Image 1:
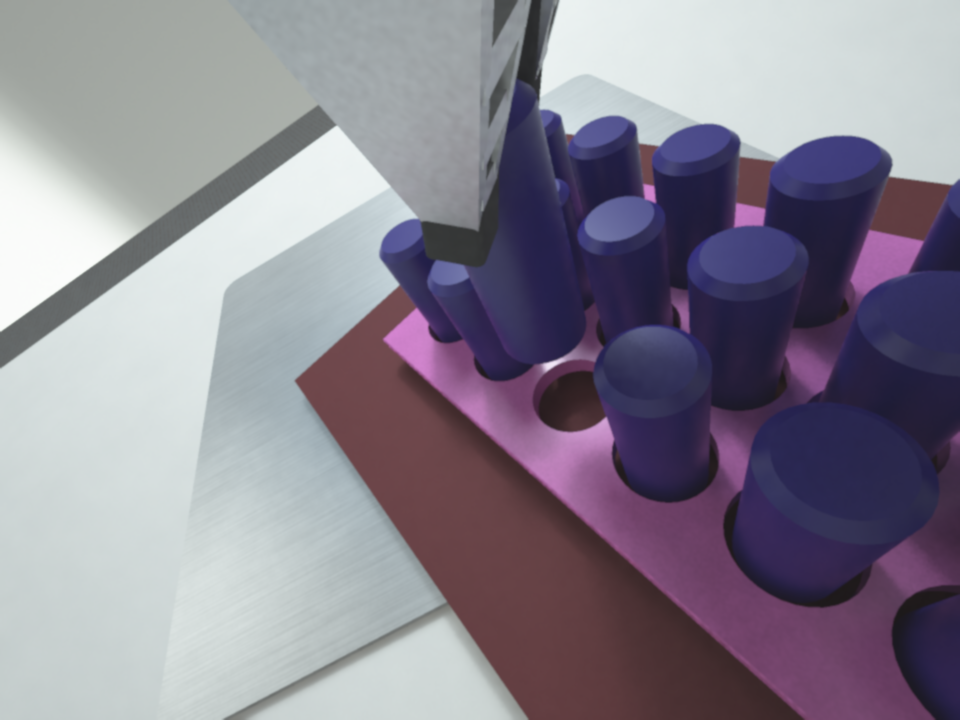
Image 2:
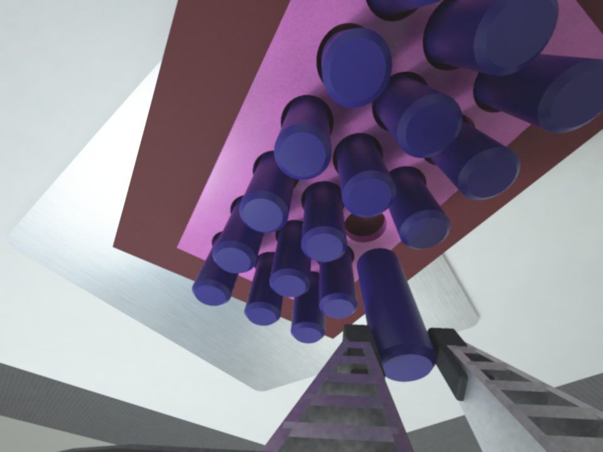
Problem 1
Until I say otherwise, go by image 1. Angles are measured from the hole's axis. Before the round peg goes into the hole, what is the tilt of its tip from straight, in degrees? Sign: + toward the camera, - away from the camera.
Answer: -2°
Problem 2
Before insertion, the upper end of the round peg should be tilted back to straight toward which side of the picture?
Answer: Left
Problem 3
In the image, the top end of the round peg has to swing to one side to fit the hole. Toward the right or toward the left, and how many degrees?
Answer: Toward the left, 3°
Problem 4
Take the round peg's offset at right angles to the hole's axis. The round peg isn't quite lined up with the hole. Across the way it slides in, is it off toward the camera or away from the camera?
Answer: toward
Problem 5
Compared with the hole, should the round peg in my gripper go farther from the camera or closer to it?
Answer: It should go farther from the camera.
